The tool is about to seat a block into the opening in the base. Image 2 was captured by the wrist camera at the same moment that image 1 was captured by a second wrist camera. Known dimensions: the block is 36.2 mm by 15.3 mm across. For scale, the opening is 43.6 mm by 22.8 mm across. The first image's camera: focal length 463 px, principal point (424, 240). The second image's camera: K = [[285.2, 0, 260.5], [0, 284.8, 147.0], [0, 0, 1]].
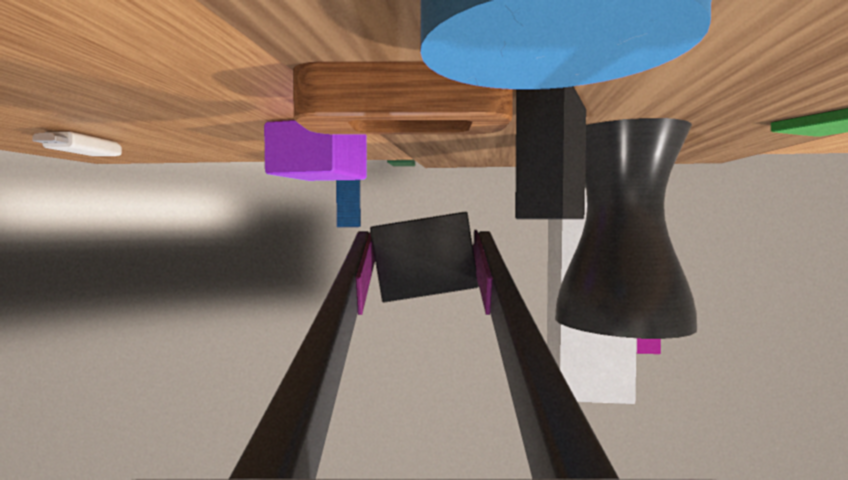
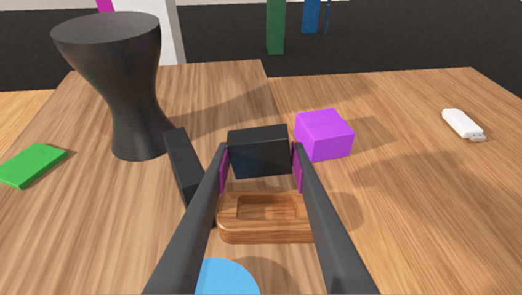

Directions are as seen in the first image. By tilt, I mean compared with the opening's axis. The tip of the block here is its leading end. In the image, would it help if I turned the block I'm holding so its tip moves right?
Yes
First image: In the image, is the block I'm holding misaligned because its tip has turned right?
No
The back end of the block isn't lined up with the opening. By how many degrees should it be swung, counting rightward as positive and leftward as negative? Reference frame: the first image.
-9°
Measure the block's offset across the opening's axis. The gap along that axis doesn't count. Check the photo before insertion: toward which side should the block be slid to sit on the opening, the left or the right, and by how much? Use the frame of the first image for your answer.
The left, 2.8 mm
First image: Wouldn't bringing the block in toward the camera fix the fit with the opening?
Yes
